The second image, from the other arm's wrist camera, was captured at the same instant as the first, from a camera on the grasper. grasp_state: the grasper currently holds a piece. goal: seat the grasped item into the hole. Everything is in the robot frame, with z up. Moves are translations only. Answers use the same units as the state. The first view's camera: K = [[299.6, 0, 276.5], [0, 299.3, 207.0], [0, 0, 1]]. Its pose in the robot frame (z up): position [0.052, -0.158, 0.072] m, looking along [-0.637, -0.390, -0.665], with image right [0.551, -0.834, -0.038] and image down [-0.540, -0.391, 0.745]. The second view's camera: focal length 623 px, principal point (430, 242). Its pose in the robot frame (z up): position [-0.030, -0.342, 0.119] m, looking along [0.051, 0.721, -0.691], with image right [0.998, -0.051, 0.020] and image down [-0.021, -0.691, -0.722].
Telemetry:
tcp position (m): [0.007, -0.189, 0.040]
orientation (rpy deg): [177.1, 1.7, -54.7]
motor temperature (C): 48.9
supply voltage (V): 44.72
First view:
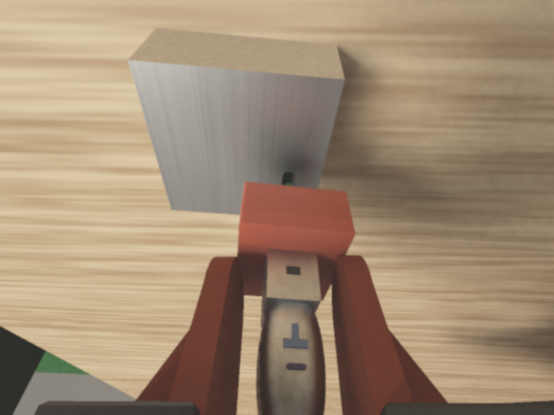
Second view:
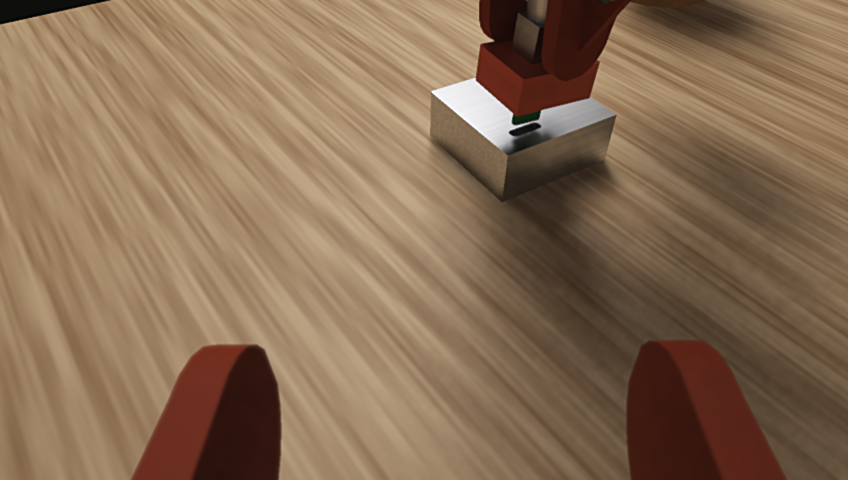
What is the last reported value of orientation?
[177.1, 1.7, -54.7]
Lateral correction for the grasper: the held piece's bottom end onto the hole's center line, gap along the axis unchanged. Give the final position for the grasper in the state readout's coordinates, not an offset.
[0.007, -0.189, 0.040]
